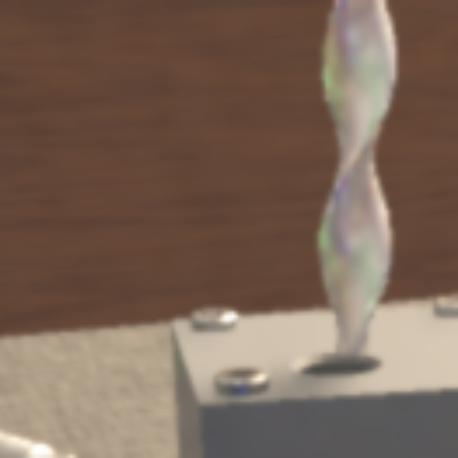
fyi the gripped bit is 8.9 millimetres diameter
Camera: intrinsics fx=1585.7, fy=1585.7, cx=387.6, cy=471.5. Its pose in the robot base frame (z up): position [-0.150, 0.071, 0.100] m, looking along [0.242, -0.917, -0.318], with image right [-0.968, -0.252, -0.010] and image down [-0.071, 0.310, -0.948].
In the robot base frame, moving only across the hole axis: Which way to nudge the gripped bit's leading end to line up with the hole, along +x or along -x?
+x
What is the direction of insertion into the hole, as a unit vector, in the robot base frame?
[0.00, 0.00, -1.00]
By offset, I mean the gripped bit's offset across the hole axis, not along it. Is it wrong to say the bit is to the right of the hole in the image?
No
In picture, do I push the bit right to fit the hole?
No
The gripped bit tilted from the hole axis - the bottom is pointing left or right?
Left
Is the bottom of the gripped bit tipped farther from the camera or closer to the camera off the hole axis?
Closer
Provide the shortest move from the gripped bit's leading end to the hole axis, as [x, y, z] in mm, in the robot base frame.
[2.3, -0.6, 0.0]
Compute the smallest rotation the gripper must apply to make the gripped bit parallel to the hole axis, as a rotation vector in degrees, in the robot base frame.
[-8, 0, 0]
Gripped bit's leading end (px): [352, 350]
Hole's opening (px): [336, 364]
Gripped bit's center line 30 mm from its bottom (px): [358, 106]
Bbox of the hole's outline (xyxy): [297, 354, 375, 374]
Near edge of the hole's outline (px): [336, 374]
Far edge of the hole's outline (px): [336, 354]
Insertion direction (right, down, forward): [0.01, 0.95, 0.32]
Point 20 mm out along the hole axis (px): [333, 206]
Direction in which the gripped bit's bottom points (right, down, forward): [-0.03, 0.98, 0.19]
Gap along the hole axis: 0.20 cm
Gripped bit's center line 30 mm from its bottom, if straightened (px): [348, 107]
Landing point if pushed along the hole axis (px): [352, 366]
